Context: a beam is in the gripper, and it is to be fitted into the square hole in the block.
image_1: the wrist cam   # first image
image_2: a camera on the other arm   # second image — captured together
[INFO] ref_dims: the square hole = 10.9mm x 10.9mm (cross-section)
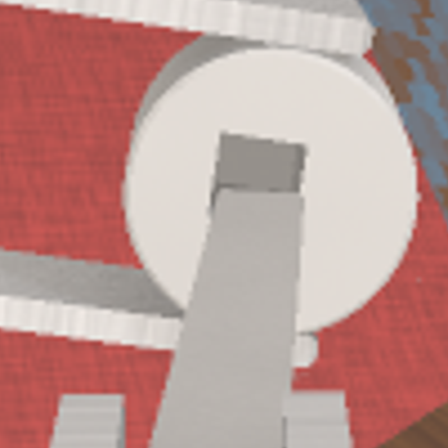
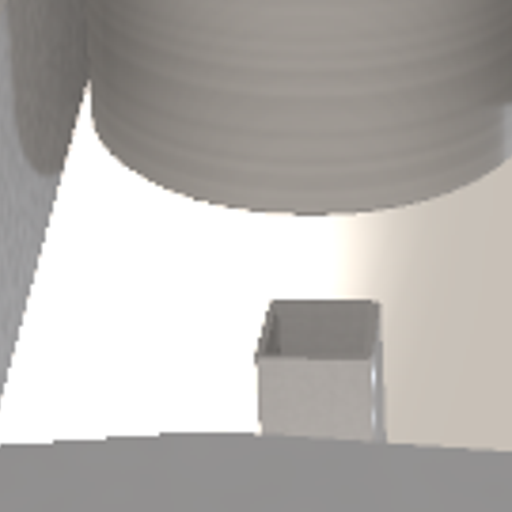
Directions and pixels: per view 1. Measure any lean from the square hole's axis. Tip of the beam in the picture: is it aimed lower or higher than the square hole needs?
lower

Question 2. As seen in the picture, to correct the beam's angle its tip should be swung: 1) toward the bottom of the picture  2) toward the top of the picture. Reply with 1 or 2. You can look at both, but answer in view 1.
2

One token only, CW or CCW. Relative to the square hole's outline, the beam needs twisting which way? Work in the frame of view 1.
CW

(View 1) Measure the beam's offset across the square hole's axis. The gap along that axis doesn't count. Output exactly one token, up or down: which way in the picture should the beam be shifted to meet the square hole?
up

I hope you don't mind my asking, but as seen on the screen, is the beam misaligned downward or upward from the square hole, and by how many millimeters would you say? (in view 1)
Downward, 1 mm

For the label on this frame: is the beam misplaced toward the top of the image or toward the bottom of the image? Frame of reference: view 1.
Bottom

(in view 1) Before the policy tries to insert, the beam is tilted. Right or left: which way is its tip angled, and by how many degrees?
Right, 3 degrees

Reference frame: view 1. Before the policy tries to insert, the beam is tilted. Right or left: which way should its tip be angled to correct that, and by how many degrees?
Left, 3 degrees

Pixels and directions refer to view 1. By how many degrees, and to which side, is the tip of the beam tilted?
3° to the right
